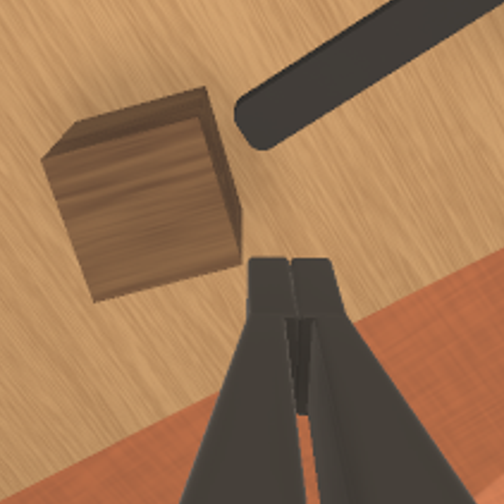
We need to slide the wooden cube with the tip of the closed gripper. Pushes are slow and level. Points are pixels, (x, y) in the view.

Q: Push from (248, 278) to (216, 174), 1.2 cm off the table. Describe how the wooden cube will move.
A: It slides, and turns counterclockwise by about 30° (seen from above).
